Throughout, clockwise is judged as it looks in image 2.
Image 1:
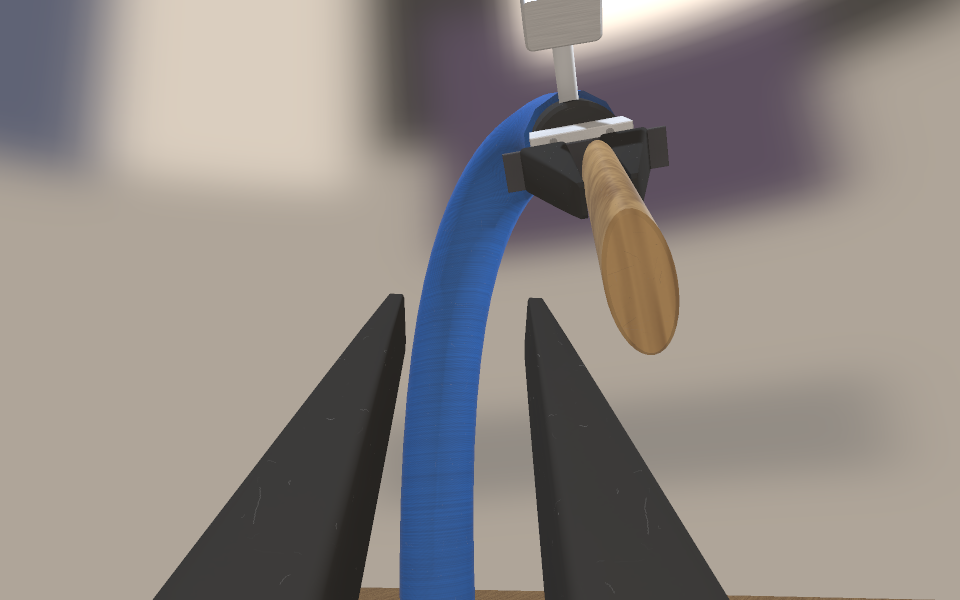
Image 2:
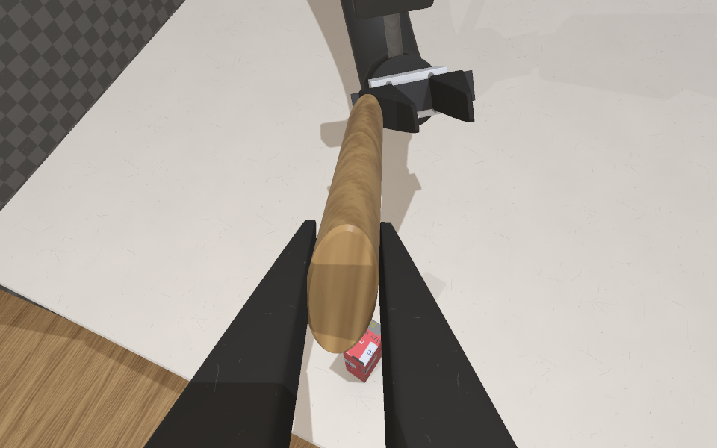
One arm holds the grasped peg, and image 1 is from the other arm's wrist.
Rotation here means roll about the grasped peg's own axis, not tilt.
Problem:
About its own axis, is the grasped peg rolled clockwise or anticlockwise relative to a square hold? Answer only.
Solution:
Clockwise
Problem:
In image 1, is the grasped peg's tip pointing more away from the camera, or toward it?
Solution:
Toward
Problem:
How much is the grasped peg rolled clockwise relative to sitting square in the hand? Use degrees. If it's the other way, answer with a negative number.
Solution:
4.7
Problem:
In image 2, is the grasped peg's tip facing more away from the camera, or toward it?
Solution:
Away
